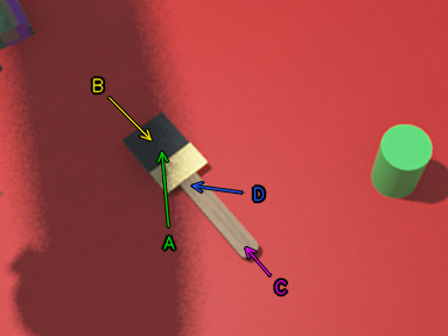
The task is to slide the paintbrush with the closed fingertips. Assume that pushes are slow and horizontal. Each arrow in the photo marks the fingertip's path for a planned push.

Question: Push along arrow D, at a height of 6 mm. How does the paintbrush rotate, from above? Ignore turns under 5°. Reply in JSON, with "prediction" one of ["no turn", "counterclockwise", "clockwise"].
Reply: {"prediction": "clockwise"}
